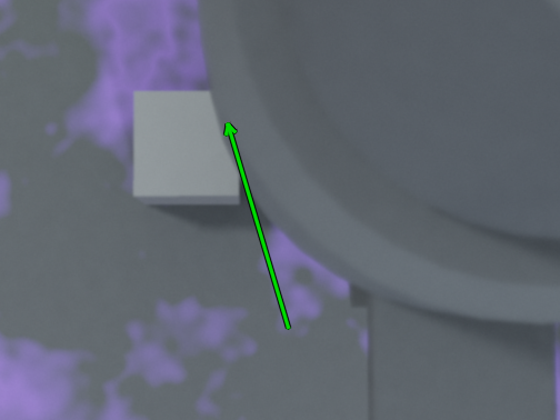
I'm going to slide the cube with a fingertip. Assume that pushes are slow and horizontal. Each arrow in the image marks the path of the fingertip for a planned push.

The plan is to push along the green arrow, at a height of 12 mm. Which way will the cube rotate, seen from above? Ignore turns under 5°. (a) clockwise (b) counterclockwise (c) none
b
